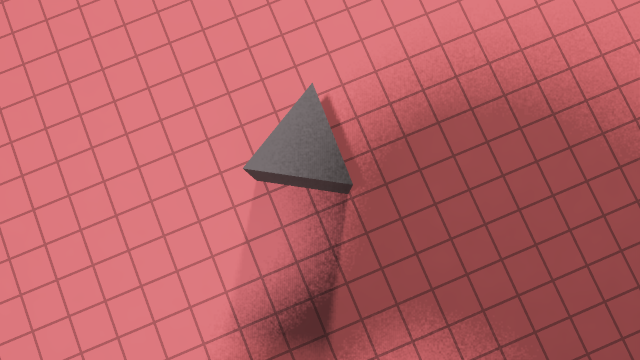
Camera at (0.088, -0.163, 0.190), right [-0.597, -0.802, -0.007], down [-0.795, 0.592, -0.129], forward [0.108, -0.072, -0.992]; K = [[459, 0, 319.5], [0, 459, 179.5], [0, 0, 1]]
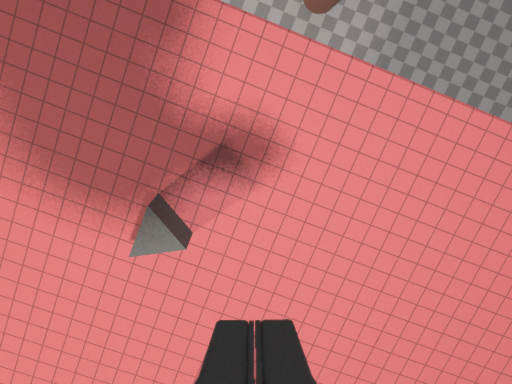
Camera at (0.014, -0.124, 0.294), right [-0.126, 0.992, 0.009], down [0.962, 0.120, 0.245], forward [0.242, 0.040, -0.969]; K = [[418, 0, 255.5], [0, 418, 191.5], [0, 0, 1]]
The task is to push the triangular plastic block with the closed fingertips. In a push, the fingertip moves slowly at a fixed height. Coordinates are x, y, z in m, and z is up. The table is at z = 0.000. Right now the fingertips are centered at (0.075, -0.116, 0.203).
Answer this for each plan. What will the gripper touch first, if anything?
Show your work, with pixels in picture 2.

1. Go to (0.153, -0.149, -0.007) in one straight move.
Path of the gripper's tip: (254, 341) to (198, 265)
Height above the table: 0.203 m to -0.007 m
After 0.219 m, a finger hits the table at (200, 258).
Answer: The table
